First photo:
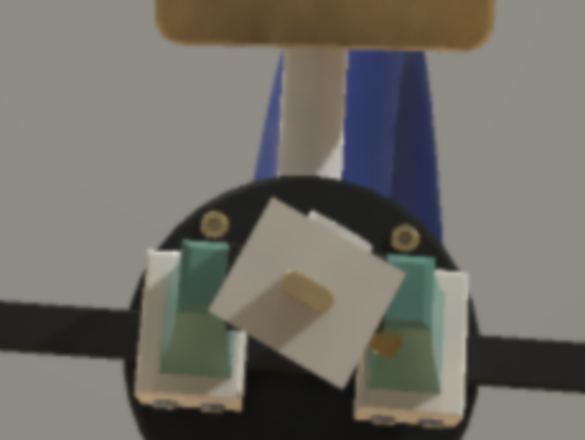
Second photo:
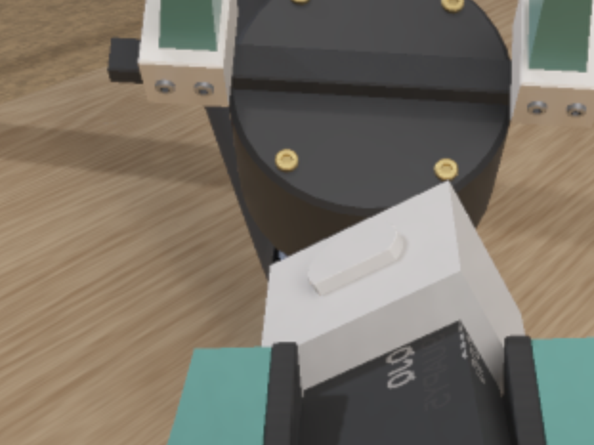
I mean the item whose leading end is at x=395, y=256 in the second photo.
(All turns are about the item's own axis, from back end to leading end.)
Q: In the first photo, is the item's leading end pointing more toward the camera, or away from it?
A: Toward
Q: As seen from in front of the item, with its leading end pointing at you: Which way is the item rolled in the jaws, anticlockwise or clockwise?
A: Clockwise
